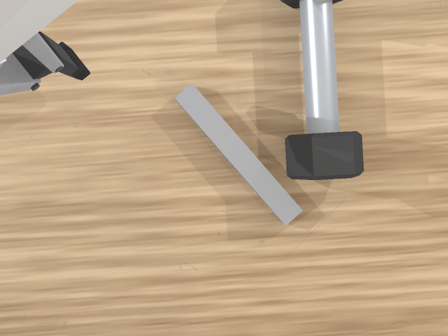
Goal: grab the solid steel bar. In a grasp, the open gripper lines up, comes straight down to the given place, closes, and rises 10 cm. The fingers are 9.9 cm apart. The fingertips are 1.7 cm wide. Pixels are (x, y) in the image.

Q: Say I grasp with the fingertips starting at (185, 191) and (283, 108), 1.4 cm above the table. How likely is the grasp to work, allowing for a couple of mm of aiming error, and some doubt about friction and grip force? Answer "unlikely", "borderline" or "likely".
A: borderline
